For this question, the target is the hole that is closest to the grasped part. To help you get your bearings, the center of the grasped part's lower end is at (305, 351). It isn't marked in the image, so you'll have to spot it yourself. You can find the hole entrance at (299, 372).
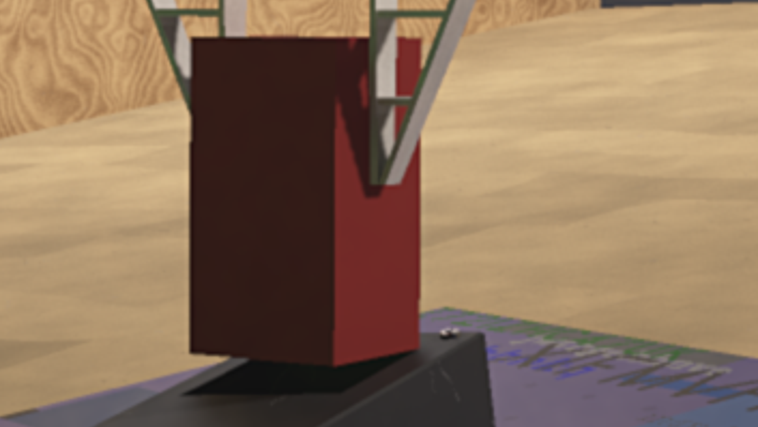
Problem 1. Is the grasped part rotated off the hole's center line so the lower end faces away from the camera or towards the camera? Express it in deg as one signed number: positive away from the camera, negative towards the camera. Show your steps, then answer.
If it were straight, the grasped part would be seen about 78° from end-on
It's seen about 83° from end-on
Its tail end leans 83 - 78 = 5° away from the camera, so its lower end points towards the camera
Answer: -5
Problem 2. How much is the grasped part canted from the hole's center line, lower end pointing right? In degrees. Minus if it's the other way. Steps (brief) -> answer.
Lower end at (305, 351)
50 mm back along its center line: (306, 107)
If it were straight, that would be at (276, 110)
The difference has a component of 30.8 px right
At about 4.91 px/mm, that's 30.8 / 4.91 = 6.3 mm
Its tail end leans asin(6.3 / 50) = 7° that way, so its lower end points left
Answer: -7
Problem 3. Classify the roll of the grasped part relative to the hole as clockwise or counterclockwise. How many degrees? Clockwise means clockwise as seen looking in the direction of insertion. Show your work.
Across its lower end, its midline runs from (235, 345) to (378, 356)
Matched to the hole, that would run from (231, 346) to (381, 355)
So it's rolled about 5° clockwise
Answer: clockwise, 5°
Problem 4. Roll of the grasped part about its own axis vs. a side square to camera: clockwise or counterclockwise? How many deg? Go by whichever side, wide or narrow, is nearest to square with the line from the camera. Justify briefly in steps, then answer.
Across its lower end, its midline runs from (235, 345) to (378, 356)
Square to the camera, that would run from (221, 351) to (389, 351)
So it's rolled about 32° clockwise
Answer: clockwise, 32°
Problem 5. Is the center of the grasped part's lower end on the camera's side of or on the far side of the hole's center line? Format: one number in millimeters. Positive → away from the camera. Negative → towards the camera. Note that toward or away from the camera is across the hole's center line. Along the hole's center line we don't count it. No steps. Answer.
3.5
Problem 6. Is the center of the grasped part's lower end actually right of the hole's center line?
yes
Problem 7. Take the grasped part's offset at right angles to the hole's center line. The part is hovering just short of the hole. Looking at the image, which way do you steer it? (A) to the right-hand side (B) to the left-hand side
B
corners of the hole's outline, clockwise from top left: (179, 395), (262, 353), (417, 350), (340, 393)
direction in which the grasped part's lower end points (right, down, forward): [-0.01, 1.00, 0.02]
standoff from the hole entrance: 3.5 mm
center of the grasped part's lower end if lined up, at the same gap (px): (297, 355)
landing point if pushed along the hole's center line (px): (307, 367)
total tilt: 8°
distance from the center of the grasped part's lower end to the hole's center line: 3.9 mm
